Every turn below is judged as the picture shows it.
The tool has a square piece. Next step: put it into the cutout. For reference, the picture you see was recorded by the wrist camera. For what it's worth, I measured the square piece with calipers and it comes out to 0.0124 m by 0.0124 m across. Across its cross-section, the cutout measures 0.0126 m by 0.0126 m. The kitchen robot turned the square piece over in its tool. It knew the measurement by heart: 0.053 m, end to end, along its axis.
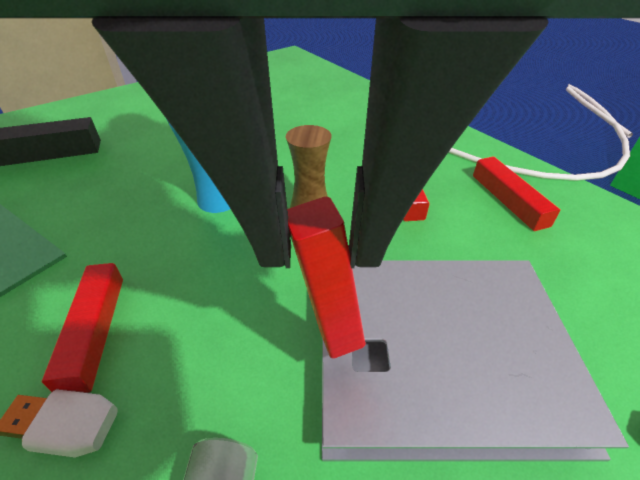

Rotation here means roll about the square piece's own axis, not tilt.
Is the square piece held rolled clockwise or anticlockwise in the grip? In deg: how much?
Anticlockwise, 18°
